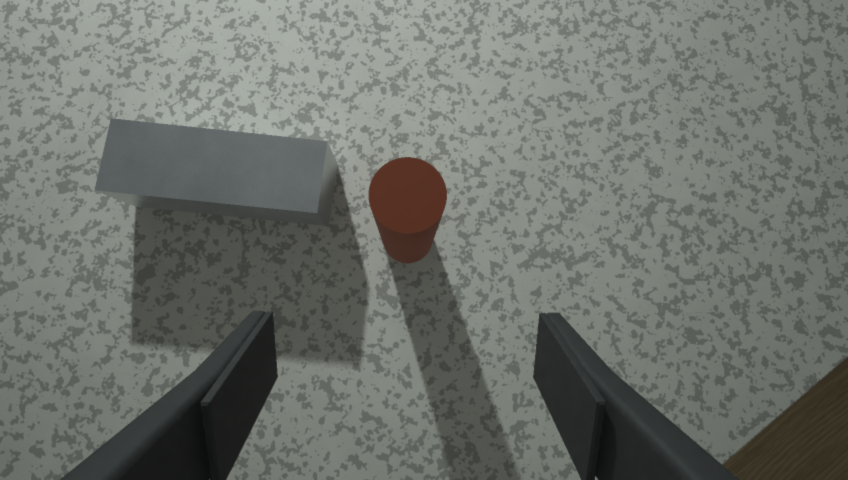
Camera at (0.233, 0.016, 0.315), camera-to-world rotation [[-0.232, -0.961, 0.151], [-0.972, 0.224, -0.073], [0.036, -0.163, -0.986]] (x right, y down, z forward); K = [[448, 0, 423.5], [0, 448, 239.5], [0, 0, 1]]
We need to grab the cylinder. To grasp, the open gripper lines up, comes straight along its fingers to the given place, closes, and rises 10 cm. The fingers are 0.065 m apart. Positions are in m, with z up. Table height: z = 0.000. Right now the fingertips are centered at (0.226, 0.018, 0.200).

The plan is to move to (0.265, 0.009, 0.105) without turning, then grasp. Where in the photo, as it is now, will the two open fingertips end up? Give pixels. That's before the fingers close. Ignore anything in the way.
(338, 244) and (475, 245)

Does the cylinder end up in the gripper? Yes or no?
No

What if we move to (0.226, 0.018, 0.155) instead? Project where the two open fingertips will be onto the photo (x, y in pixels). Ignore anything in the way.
(313, 335) and (499, 336)

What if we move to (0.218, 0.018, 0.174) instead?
(305, 366) and (518, 366)

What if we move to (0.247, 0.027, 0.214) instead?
(201, 263) and (490, 265)

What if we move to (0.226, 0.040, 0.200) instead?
(186, 366) and (452, 366)
